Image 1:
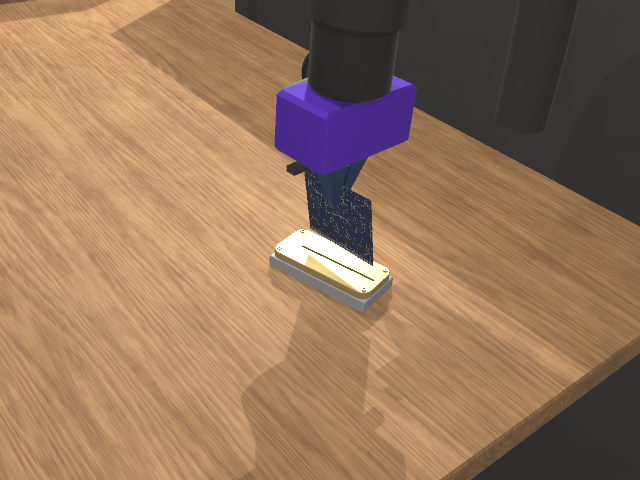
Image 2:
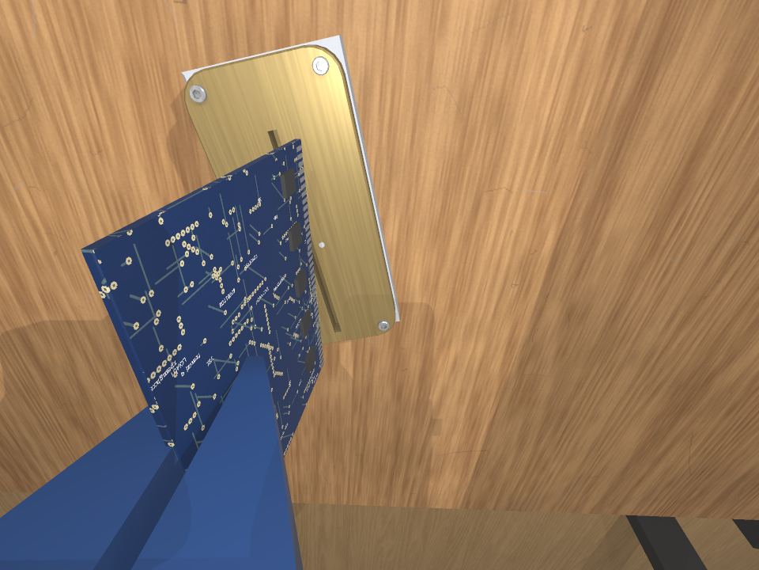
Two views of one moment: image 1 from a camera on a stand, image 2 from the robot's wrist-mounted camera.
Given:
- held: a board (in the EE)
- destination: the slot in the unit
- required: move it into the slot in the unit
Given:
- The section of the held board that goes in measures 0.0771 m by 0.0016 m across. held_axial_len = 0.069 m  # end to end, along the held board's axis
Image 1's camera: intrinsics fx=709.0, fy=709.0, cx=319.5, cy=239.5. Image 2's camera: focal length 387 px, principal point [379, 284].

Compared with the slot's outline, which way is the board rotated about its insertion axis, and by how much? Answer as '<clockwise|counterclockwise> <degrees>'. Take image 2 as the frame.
clockwise 11
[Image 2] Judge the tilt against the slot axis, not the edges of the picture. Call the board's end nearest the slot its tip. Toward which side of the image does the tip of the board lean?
Right
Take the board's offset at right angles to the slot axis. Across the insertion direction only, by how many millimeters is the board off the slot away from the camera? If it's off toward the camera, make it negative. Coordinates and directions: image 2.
-1.6 mm
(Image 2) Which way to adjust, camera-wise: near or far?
Far.
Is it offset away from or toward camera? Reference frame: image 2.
Toward
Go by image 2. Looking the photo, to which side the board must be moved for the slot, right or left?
Left
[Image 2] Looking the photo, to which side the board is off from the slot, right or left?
Right
